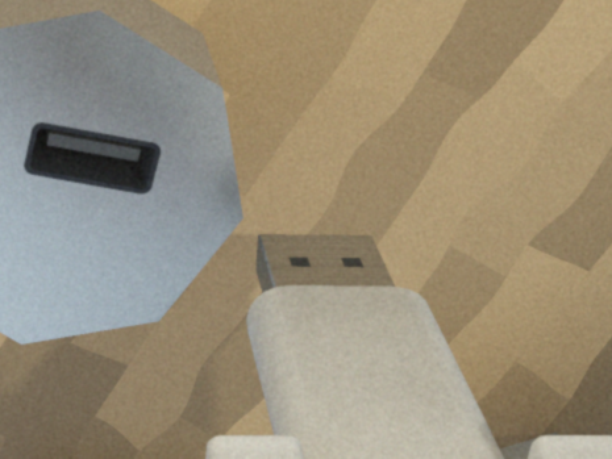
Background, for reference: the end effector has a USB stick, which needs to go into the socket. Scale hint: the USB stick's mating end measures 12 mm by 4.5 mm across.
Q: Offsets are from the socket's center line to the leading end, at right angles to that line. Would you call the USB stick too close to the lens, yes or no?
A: No
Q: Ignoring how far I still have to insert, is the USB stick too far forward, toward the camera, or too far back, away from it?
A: It's too far back.
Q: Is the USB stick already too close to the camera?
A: No
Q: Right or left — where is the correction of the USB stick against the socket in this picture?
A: Left
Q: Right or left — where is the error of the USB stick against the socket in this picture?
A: Right
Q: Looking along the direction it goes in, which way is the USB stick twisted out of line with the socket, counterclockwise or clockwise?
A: It's twisted 11° counterclockwise out of line.
